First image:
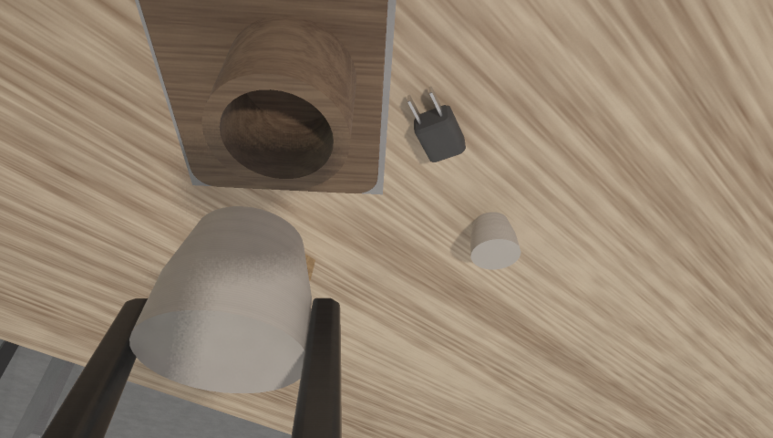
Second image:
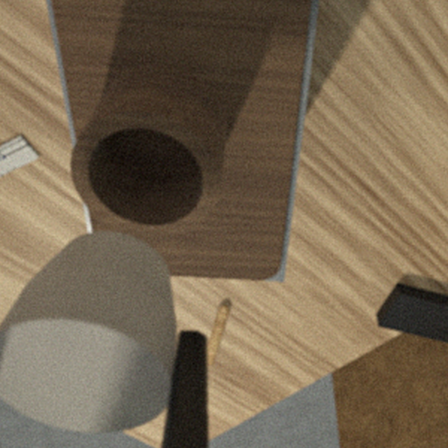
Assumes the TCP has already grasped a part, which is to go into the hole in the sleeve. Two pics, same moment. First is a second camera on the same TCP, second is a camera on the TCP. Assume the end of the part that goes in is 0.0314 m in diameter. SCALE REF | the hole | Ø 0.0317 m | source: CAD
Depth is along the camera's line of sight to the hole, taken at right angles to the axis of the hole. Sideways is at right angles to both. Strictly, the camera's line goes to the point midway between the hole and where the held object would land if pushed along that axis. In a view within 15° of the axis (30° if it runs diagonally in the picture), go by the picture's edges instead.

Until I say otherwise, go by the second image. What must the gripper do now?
It's lined up and straight, so slide it straight in.
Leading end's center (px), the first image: (250, 243)
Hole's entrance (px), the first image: (277, 137)
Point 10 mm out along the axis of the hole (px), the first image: (271, 161)
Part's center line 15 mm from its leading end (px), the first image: (236, 298)
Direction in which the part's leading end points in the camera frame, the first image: [0.01, -0.73, 0.68]
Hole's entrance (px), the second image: (145, 180)
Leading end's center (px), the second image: (114, 274)
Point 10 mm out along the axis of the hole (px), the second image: (139, 200)
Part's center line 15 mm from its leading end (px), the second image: (97, 326)
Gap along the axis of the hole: 38.1 mm
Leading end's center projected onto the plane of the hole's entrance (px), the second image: (145, 180)
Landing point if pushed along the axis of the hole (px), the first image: (277, 137)
